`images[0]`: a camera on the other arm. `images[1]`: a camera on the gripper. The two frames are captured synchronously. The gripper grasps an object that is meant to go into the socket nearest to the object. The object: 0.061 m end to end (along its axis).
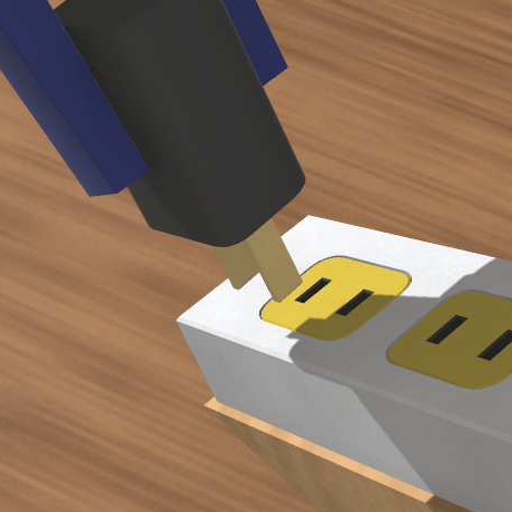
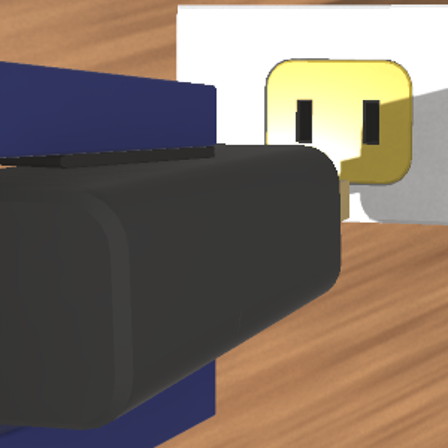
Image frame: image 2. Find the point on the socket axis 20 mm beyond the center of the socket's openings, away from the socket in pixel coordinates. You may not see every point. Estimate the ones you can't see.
(277, 124)
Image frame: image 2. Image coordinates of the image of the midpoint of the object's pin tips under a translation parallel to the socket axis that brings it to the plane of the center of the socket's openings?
(340, 190)
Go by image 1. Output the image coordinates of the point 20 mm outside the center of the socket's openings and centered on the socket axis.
(296, 209)
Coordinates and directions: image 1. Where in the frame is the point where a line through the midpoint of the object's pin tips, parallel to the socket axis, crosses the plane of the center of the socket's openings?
(290, 334)
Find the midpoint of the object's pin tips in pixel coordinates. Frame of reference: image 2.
(309, 197)
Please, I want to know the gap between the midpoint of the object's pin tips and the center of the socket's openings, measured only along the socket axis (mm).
11 mm
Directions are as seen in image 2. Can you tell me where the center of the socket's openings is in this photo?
(337, 121)
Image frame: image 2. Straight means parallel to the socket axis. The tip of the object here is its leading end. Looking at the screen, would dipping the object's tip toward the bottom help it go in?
Yes
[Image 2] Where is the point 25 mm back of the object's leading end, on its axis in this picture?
(219, 227)
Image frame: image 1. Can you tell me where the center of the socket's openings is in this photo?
(333, 296)
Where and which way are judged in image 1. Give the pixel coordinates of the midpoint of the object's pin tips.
(268, 286)
